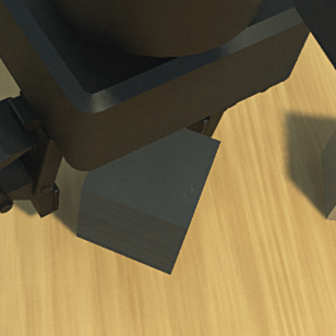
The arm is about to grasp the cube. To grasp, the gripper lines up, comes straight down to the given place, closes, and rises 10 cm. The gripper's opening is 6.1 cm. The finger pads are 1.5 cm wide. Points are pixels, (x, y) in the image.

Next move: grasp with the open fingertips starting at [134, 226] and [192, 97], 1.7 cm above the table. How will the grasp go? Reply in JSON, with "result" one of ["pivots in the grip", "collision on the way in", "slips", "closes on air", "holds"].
{"result": "collision on the way in"}
